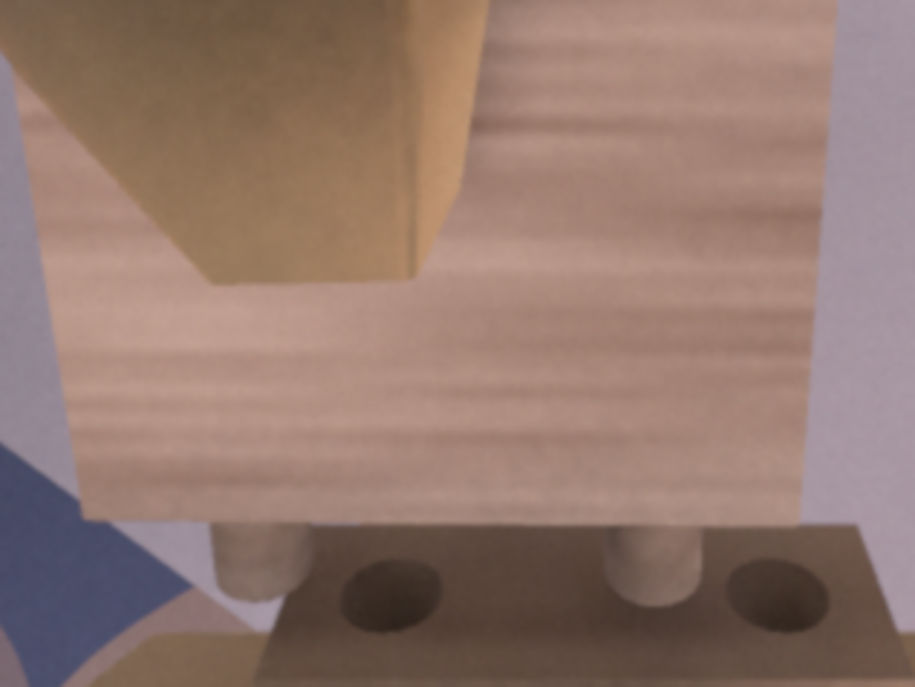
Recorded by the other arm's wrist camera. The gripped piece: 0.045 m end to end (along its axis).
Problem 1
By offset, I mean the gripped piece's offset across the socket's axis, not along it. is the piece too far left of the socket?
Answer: yes
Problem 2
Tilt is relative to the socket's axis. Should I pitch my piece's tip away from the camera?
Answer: No.
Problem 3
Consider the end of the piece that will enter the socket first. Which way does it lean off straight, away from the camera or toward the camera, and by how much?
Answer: Away from the camera, 3°
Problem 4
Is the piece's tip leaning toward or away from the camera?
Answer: It's leaning away from the camera.
